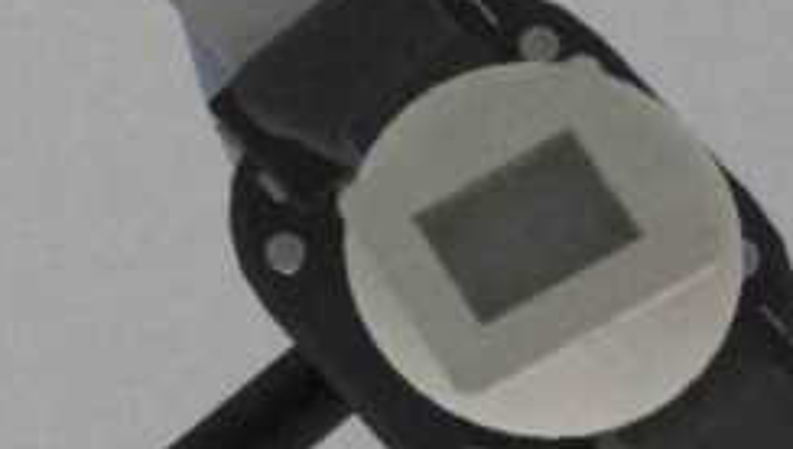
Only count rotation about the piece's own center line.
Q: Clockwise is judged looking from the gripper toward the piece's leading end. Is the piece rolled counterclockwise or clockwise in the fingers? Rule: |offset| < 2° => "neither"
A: counterclockwise

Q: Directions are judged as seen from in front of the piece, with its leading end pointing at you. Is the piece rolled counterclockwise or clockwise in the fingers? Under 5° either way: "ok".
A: clockwise

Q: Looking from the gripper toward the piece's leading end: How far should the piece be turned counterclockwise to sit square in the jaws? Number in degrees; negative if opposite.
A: -9.3

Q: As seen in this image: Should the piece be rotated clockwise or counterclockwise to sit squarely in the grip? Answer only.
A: counterclockwise
